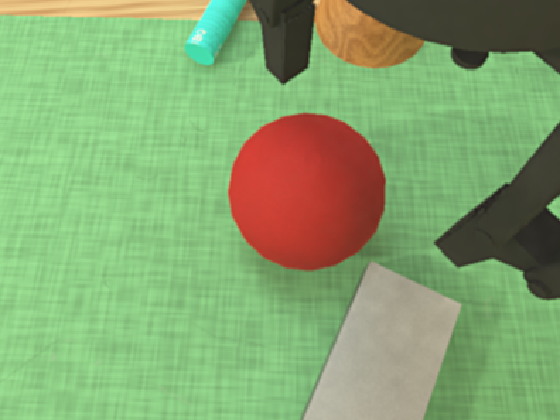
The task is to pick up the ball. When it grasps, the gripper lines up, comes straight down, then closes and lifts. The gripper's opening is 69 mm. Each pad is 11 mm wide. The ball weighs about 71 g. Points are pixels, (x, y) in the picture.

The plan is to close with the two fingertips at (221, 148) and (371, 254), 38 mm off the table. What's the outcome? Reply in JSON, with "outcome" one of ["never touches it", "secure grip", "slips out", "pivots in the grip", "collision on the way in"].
{"outcome": "secure grip"}
